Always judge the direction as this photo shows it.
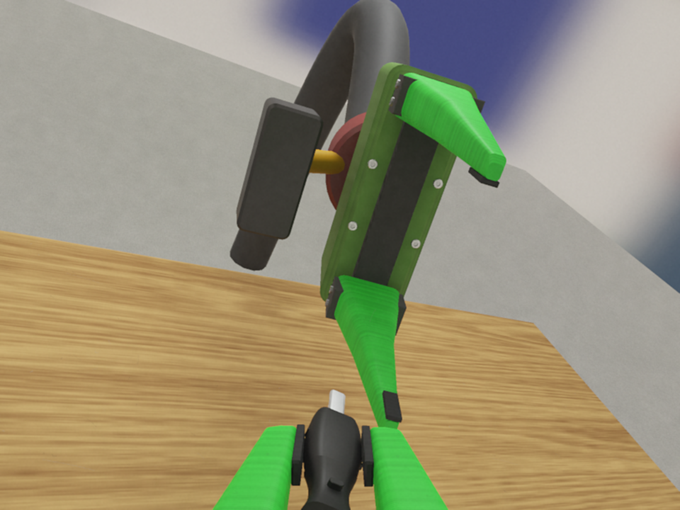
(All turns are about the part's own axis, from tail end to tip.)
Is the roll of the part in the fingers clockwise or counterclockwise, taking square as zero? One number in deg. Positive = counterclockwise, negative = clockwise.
-23

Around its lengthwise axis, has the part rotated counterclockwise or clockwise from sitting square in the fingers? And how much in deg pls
clockwise, 23 degrees
